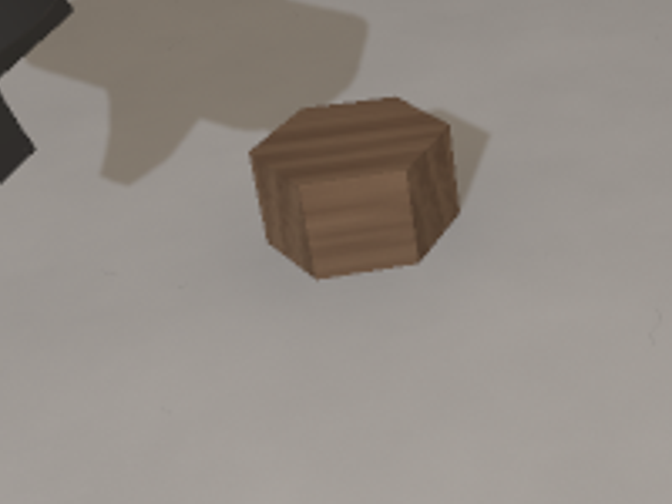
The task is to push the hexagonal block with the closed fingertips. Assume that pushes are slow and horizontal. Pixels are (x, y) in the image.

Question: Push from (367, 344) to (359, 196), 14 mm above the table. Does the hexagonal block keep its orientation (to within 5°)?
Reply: Yes.

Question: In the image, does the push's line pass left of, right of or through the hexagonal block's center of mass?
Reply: Through it

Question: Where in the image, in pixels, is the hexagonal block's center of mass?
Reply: (358, 183)

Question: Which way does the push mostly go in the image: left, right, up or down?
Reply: up
